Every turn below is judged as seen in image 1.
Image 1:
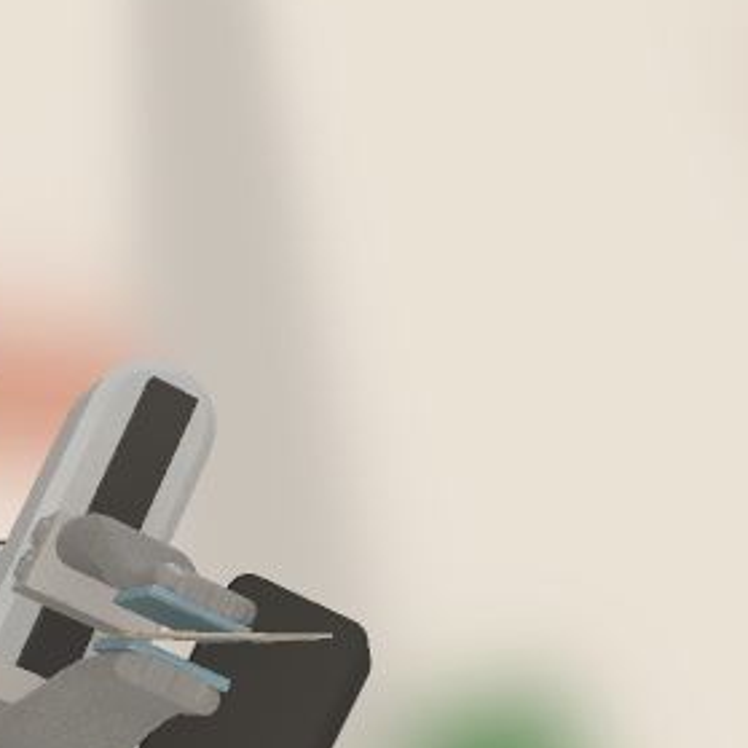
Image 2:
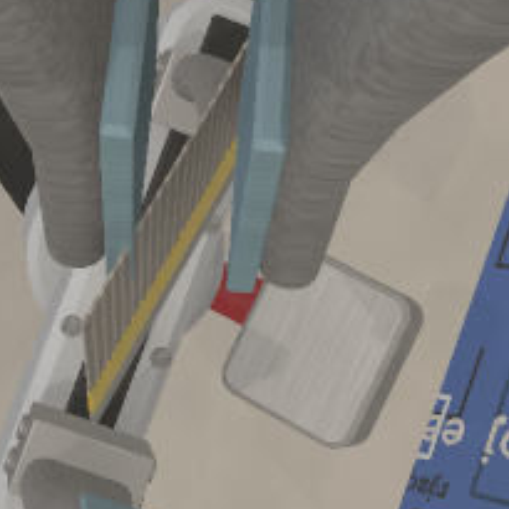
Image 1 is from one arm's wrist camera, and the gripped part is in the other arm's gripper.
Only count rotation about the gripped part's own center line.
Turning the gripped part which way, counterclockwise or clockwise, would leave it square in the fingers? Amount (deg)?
Clockwise, 23°

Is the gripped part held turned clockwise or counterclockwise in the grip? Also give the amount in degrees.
Counterclockwise, 23°
